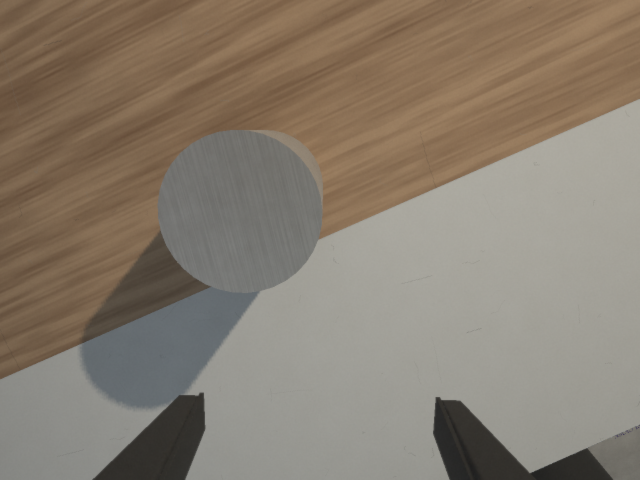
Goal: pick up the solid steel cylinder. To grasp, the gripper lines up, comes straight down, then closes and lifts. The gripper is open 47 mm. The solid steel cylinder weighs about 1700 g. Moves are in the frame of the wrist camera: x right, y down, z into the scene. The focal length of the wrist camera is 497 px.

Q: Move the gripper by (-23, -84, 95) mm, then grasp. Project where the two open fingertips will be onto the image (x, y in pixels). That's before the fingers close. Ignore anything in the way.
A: (202, 115) and (320, 117)

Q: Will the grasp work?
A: No

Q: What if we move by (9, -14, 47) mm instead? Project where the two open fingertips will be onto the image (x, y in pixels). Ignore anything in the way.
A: (271, 311) and (428, 313)
